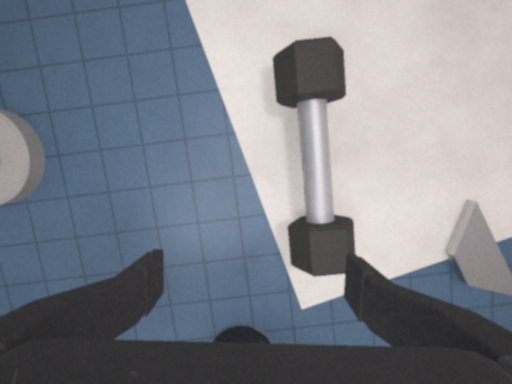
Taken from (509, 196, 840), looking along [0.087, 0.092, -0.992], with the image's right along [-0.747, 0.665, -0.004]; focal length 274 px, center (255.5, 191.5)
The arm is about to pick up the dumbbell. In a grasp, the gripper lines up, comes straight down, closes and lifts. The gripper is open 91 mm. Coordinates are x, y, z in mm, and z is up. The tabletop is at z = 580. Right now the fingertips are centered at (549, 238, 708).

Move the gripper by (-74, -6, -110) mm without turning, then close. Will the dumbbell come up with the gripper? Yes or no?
Yes

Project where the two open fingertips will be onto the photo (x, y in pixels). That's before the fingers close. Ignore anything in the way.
(262, 160) and (366, 163)

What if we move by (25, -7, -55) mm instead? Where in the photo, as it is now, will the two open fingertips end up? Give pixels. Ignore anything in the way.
(157, 254) and (285, 257)

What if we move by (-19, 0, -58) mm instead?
(210, 220) and (339, 223)

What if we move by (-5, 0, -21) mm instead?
(182, 250) and (339, 254)

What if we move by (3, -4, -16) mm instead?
(166, 257) and (328, 261)
